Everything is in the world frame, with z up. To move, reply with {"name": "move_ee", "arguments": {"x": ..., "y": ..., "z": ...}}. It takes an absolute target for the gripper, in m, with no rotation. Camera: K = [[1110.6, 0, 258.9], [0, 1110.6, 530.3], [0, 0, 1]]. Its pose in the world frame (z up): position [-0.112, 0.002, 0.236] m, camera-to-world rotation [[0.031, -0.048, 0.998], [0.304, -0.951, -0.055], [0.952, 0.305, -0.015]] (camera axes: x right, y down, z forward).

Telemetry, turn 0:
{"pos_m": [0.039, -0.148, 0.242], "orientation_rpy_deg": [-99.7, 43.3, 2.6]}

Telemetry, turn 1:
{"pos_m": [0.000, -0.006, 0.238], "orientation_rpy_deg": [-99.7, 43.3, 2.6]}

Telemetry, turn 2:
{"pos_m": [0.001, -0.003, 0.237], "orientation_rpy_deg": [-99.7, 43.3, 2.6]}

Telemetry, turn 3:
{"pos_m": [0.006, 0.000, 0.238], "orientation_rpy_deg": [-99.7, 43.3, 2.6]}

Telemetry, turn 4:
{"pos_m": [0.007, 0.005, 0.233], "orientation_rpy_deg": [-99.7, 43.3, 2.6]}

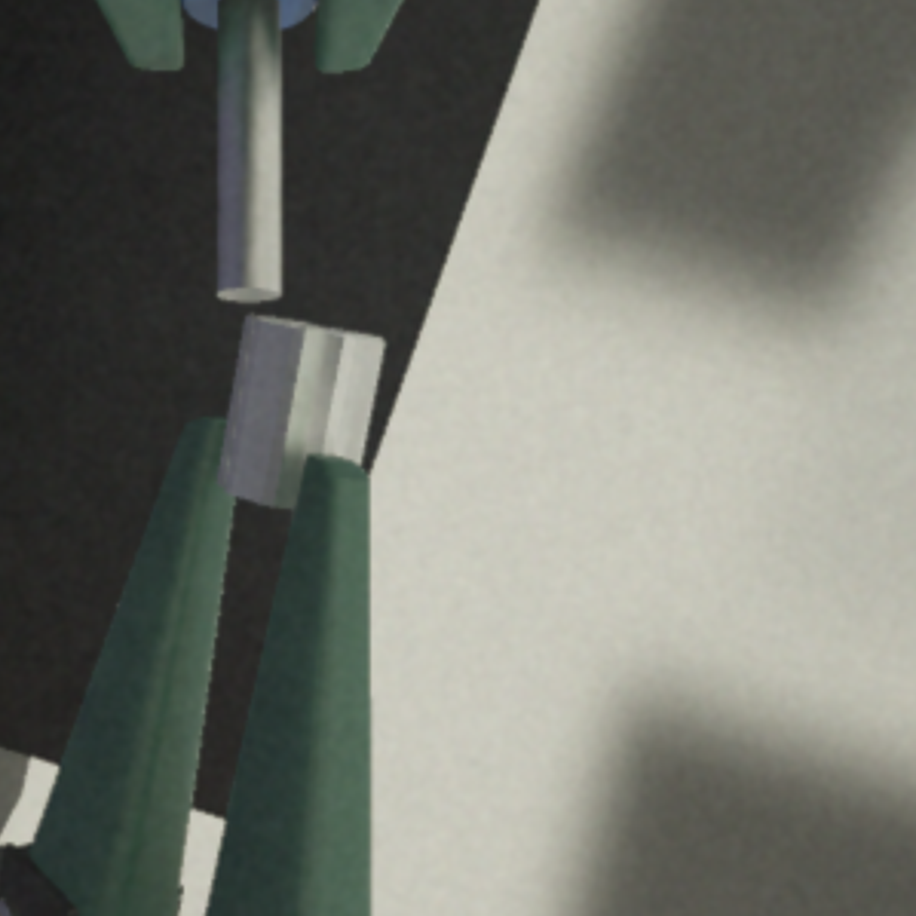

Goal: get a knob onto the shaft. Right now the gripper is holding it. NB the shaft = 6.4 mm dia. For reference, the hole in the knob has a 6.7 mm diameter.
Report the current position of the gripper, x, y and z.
[0.007, 0.005, 0.233]

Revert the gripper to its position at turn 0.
{"name": "move_ee", "arguments": {"x": 0.039, "y": -0.148, "z": 0.242}}
